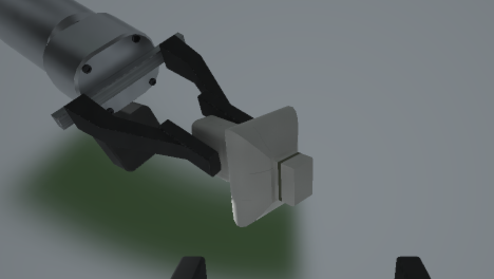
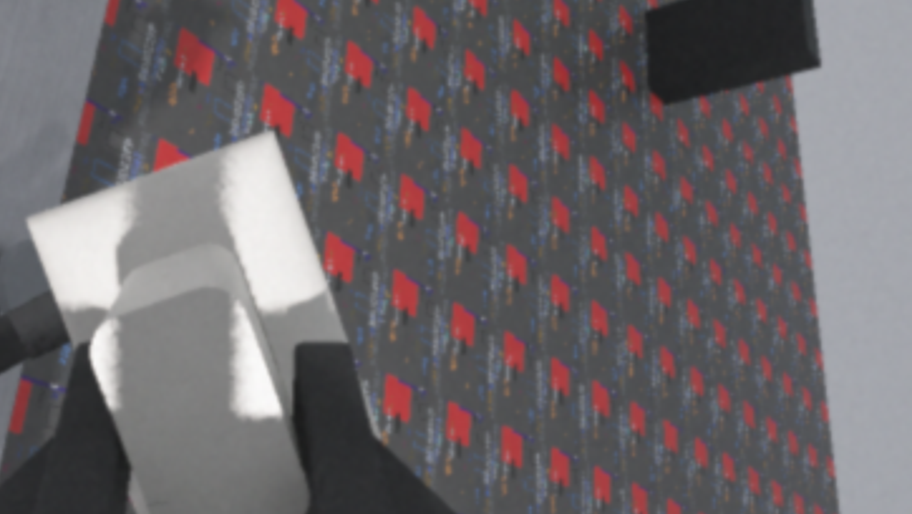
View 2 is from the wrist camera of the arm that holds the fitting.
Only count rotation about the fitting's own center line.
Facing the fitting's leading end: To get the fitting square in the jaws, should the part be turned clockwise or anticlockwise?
anticlockwise
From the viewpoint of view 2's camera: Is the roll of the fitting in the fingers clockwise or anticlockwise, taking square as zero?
anticlockwise
